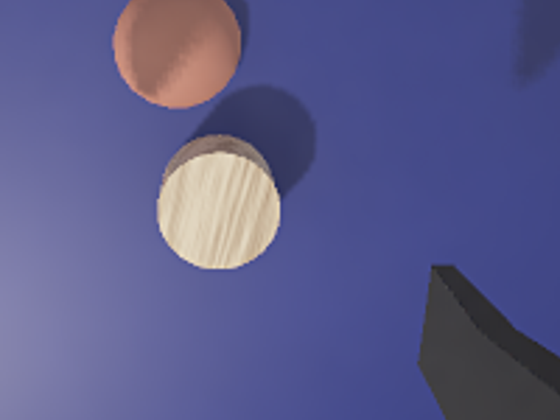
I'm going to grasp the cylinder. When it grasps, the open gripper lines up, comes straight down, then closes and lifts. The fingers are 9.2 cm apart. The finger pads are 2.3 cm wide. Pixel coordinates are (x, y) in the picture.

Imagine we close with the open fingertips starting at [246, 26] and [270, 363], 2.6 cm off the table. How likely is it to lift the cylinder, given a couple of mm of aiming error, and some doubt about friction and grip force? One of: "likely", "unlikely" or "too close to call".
unlikely
